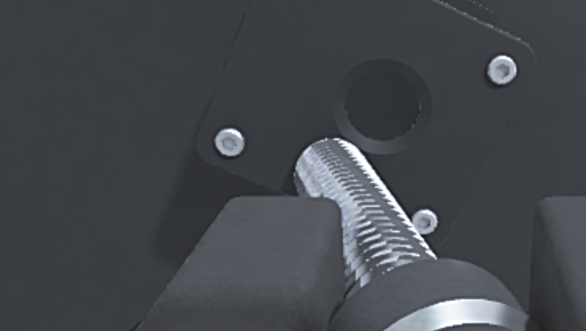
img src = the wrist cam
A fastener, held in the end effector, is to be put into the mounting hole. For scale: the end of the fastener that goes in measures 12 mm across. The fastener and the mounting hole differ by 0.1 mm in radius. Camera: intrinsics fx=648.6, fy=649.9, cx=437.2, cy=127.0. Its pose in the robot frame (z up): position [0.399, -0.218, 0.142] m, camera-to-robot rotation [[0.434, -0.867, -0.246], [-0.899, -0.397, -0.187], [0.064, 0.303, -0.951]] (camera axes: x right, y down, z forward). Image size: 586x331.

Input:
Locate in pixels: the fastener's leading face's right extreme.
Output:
x=364, y=175

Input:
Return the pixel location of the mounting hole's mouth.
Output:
x=382, y=107

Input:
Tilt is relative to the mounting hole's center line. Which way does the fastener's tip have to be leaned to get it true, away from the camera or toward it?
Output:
Toward

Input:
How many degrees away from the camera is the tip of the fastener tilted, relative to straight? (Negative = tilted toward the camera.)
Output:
6°

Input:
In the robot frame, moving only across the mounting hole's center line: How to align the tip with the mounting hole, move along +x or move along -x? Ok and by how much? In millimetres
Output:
+x, 12.6 mm

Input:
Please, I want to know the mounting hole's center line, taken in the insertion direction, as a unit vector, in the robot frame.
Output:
[0.00, 0.00, -1.00]

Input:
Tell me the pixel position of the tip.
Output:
x=330, y=172

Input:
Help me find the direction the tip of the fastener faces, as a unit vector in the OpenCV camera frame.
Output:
[-0.30, -0.23, 0.92]

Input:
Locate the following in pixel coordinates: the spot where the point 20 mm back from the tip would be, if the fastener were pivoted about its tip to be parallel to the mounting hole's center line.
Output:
x=316, y=227

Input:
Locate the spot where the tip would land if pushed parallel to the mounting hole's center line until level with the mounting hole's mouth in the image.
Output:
x=332, y=165

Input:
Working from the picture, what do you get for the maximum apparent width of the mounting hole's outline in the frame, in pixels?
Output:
75 px

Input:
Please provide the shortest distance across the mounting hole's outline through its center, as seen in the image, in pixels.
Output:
71 px

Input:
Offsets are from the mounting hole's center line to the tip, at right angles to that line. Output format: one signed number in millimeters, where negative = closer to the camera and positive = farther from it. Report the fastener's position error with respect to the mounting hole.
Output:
11.3

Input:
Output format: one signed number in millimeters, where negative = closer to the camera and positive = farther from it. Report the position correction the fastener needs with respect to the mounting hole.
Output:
-11.3

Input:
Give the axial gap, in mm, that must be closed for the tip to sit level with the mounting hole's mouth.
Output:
3.2 mm

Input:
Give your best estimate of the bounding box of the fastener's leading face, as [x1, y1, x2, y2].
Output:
[294, 138, 365, 205]

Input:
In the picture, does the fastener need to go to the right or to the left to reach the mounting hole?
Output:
It needs to go to the right.

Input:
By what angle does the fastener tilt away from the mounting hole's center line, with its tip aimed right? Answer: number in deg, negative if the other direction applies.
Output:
-13

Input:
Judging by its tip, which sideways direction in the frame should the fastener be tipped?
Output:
Right

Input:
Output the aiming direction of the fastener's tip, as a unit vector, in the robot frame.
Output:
[-0.16, 0.19, -0.97]
